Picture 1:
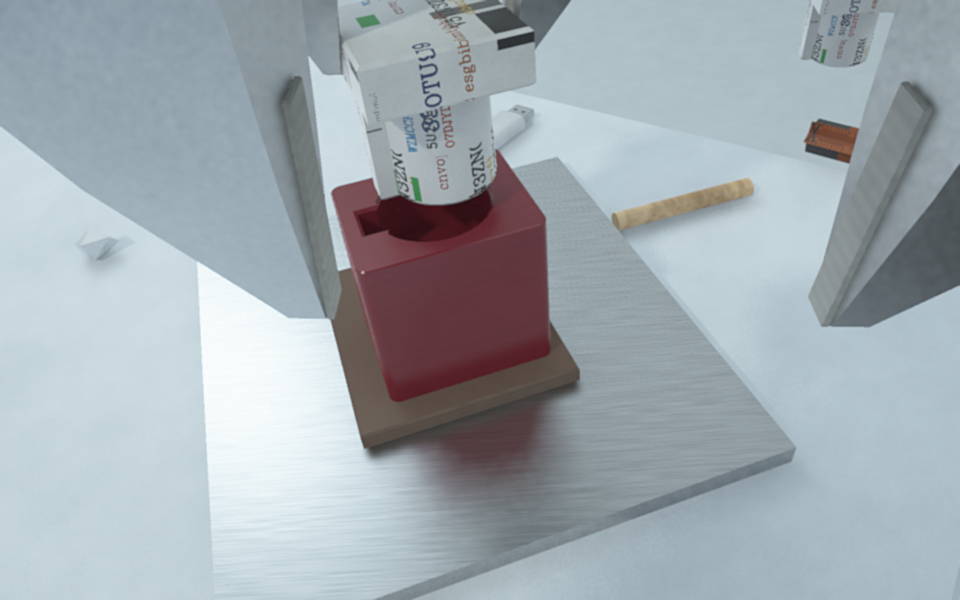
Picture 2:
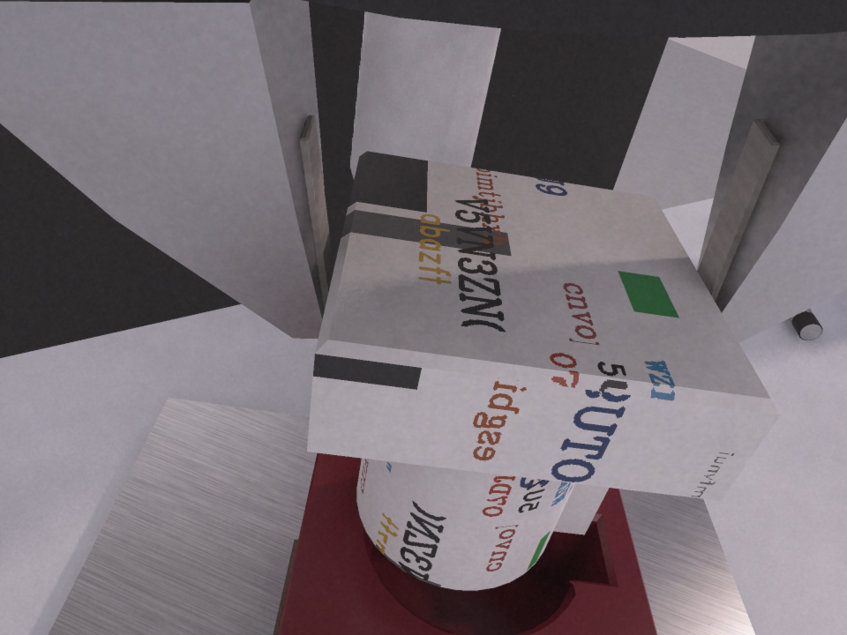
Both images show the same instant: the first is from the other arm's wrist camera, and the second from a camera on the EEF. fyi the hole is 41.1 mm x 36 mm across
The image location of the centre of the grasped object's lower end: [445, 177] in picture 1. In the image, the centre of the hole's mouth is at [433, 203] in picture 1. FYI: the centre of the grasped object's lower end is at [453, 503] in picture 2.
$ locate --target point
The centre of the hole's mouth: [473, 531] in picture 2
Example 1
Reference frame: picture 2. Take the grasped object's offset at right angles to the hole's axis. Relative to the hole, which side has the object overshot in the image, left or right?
Left
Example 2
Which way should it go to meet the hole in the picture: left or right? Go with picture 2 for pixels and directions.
Right
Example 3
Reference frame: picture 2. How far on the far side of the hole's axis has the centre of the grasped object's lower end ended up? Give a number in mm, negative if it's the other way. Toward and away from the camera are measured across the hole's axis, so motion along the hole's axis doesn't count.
-2.1
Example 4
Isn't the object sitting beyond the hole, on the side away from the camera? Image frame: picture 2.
No
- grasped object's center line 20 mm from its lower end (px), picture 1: [436, 117]
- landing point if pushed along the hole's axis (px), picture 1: [448, 198]
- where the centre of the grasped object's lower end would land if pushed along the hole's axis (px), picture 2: [444, 531]
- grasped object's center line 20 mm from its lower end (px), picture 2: [479, 417]
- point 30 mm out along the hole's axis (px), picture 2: [517, 405]
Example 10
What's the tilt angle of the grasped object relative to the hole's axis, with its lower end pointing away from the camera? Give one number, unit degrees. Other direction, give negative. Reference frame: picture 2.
0.8
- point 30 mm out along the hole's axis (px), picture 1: [418, 115]
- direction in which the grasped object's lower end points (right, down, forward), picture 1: [0.09, 0.74, 0.66]
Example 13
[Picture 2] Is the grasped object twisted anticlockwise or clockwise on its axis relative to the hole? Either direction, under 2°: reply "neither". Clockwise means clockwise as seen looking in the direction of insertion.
neither
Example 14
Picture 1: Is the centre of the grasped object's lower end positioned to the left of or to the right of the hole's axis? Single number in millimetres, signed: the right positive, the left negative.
4.8
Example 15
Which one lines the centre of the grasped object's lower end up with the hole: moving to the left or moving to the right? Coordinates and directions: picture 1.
left
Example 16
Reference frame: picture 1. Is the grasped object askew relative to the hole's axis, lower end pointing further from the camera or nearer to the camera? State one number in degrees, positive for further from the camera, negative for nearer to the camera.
-0.8
